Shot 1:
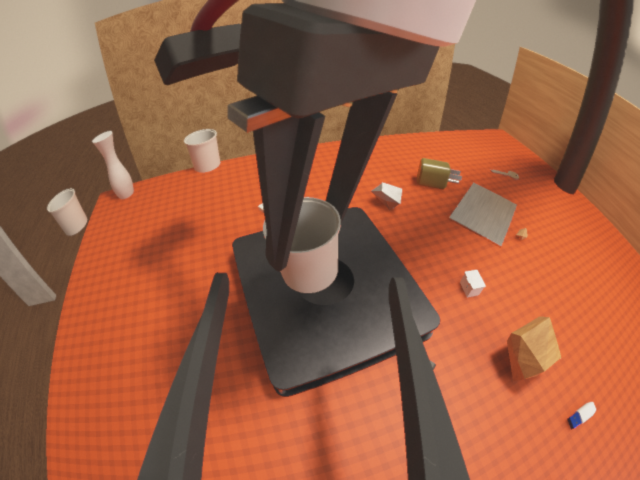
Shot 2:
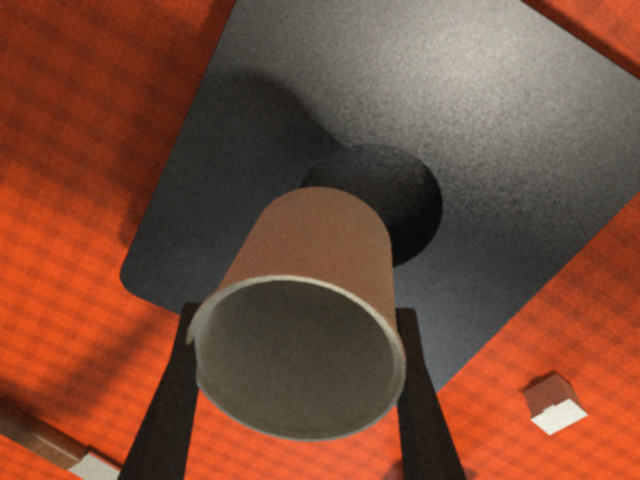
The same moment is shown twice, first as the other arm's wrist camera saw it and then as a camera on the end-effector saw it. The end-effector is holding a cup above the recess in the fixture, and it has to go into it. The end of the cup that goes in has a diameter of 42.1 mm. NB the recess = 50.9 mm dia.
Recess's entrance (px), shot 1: (324, 279)
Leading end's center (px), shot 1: (309, 269)
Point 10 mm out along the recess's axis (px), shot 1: (324, 272)
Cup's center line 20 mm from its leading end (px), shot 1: (306, 252)
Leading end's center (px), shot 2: (320, 250)
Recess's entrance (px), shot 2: (368, 212)
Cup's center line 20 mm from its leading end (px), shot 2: (311, 288)
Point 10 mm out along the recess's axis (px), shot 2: (369, 227)
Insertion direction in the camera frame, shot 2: [0.04, -0.54, 0.84]
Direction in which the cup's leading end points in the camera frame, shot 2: [0.12, -0.50, 0.85]
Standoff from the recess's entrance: 27 mm
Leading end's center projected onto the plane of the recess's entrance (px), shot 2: (324, 206)
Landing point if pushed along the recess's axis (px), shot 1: (310, 289)
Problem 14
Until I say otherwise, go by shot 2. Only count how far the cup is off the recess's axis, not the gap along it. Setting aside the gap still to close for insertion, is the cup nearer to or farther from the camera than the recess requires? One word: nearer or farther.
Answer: nearer
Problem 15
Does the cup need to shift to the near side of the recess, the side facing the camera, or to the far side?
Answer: far
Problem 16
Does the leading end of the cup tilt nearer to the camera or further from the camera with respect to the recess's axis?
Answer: Further
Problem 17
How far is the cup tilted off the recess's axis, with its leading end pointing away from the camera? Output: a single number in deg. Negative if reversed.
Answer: 2
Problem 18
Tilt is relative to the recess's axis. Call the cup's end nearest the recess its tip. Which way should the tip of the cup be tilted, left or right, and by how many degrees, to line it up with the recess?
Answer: Left, 5 degrees
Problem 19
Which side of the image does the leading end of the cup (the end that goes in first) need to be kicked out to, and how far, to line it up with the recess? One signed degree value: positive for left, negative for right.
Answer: 5°
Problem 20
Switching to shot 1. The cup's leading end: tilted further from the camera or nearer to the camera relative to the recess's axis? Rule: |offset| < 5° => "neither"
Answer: neither
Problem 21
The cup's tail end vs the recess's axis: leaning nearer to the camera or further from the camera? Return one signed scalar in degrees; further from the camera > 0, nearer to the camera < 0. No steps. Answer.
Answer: -2
